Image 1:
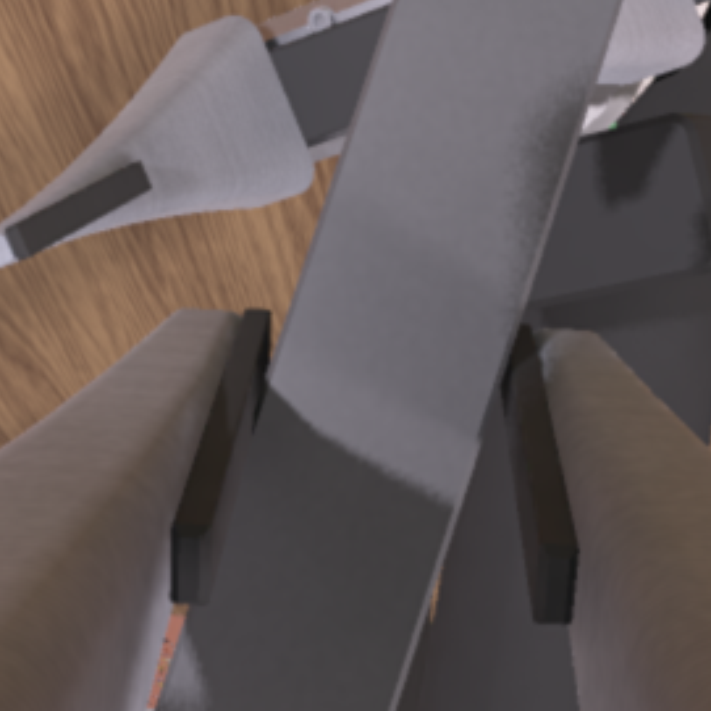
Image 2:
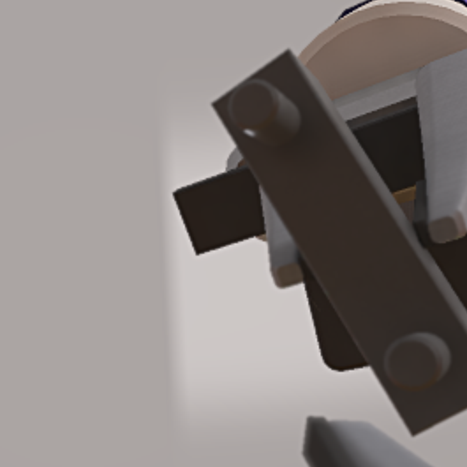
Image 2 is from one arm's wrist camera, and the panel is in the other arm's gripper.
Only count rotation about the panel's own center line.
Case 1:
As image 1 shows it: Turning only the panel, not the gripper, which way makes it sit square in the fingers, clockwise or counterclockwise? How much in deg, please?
counterclockwise, 15.0 deg
